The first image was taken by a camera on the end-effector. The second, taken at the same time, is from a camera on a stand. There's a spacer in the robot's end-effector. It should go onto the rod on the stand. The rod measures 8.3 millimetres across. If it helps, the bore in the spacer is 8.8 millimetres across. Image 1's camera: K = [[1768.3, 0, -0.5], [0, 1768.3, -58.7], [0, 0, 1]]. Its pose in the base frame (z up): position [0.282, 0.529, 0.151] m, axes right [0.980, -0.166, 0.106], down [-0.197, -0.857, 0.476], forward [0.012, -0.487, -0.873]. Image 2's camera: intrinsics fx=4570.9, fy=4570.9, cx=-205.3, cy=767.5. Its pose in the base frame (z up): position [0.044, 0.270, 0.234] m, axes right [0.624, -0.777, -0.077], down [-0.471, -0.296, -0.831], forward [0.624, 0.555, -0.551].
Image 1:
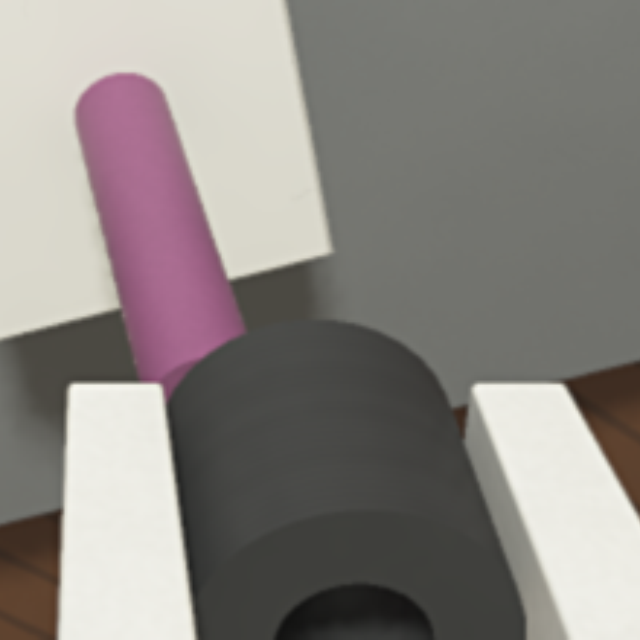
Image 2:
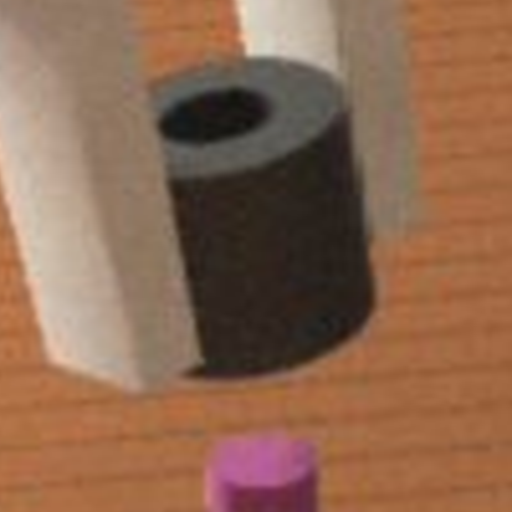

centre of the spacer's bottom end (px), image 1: [303, 439]
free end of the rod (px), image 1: [206, 402]
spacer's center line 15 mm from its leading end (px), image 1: [346, 617]
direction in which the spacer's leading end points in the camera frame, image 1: [0.00, -0.40, 0.92]
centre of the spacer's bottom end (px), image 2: [253, 318]
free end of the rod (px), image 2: [262, 459]
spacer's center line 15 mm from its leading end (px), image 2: [220, 141]
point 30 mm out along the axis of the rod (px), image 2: [254, 95]
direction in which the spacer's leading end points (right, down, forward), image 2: [0.22, 0.81, 0.54]
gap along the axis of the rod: 8.7 mm
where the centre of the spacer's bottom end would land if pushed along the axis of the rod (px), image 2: [256, 419]
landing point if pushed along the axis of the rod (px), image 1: [270, 347]
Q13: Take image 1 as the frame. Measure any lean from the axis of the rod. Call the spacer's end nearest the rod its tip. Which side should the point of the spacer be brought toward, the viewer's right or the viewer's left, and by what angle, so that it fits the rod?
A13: The viewer's left, 4°
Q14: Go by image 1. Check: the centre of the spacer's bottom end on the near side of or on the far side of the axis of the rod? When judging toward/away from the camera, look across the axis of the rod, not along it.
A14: near side
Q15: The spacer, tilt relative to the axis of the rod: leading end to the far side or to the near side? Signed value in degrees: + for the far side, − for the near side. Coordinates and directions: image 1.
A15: 7
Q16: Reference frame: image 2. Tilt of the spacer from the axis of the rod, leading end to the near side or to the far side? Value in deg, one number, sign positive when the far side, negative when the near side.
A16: 1
